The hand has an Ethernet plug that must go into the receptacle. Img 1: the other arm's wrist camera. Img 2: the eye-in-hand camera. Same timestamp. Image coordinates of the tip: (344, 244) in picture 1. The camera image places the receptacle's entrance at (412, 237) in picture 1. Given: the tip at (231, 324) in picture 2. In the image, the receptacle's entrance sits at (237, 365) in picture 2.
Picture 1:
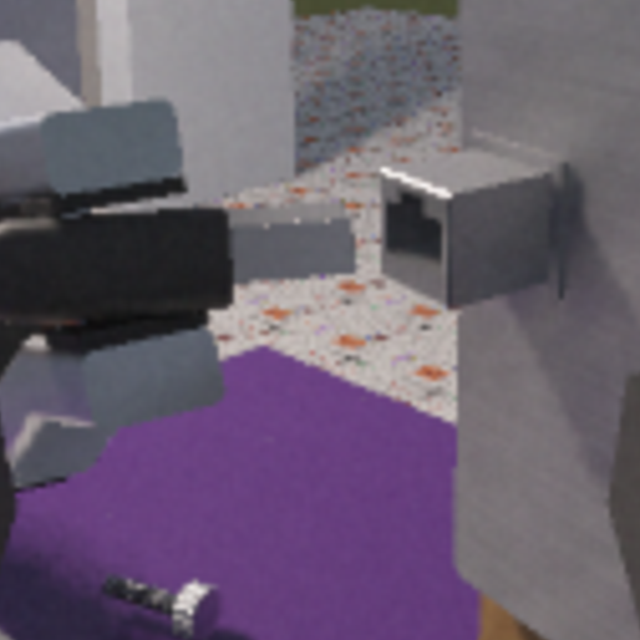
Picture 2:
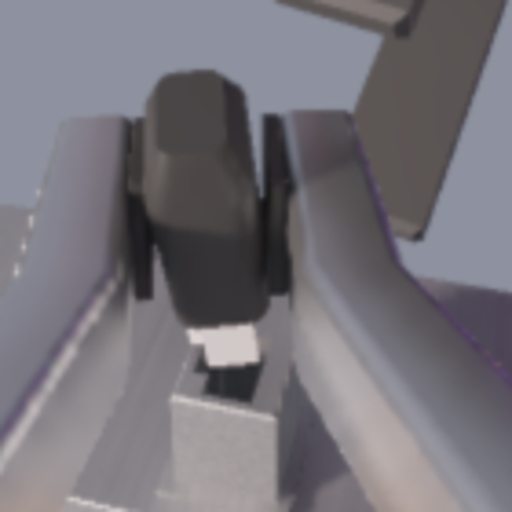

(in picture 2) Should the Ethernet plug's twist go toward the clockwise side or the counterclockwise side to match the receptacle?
clockwise
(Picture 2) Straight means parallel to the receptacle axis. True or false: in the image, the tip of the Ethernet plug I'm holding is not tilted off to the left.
True
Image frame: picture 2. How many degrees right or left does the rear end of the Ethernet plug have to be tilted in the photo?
5° right.
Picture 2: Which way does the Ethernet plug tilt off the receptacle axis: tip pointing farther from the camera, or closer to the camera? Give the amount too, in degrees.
farther, 18 deg
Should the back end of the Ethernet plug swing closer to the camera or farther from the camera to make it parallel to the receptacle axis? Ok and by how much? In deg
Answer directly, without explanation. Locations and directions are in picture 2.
farther, 18 deg
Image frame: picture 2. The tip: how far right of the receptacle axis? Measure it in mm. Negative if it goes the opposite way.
-0.7
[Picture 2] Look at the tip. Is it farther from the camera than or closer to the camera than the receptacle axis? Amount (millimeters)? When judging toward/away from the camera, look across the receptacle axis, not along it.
closer, 1.4 mm
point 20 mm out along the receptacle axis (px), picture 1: (271, 268)
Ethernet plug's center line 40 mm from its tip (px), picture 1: (14, 269)
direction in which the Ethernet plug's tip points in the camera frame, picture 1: [0.97, -0.05, 0.22]
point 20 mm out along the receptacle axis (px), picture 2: (236, 252)
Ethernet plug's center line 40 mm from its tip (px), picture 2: (196, 144)
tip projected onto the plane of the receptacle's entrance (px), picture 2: (232, 373)
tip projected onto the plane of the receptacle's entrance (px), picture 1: (405, 231)
